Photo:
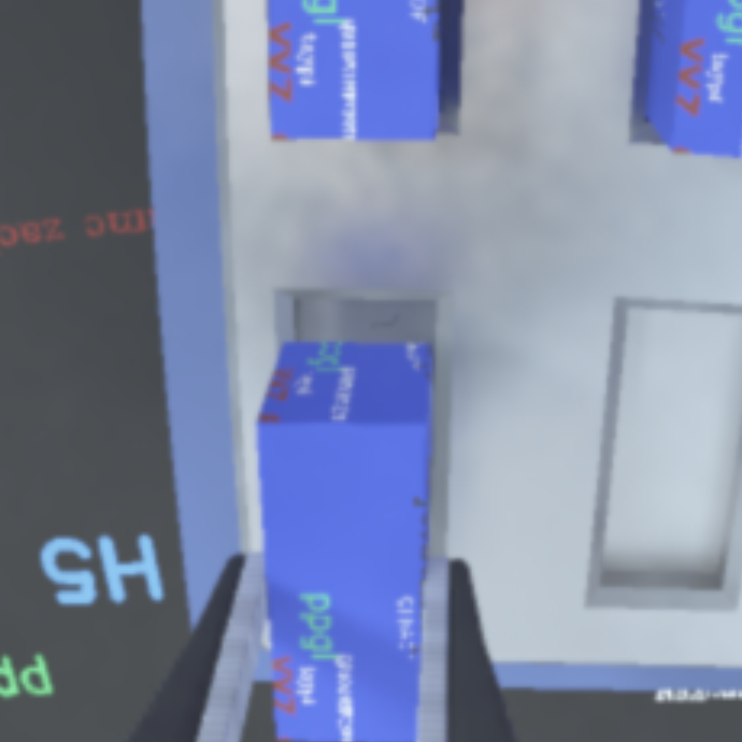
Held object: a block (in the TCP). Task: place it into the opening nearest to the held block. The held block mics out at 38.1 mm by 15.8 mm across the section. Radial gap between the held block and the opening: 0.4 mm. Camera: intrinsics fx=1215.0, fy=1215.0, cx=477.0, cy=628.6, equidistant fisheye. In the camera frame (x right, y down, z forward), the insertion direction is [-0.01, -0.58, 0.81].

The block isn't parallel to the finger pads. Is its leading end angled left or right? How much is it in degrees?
0 deg
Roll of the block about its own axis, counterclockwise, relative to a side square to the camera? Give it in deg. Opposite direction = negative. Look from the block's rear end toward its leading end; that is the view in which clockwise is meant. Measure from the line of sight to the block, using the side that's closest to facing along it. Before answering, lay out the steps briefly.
Across its leading end, its midline runs from (290, 497) to (429, 499)
Square to the camera, that would run from (290, 488) to (428, 508)
So it's rolled about 8° counterclockwise
=> 8
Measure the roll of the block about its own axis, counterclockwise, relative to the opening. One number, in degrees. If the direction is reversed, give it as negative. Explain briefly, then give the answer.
Across its leading end, its midline runs from (290, 497) to (429, 499)
Matched to the opening, that would run from (290, 497) to (429, 499)
So it's rolled about 0°
=> 0
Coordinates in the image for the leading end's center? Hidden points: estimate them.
(359, 498)
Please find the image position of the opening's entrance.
(364, 455)
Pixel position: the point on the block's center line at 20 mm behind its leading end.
(345, 596)
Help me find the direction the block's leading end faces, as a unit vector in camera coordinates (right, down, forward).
[-0.01, -0.58, 0.82]
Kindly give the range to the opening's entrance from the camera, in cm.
14.7 cm
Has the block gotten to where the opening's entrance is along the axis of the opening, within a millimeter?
no
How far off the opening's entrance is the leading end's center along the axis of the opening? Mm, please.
10.5 mm
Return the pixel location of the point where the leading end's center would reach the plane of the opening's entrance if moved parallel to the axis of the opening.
(365, 455)
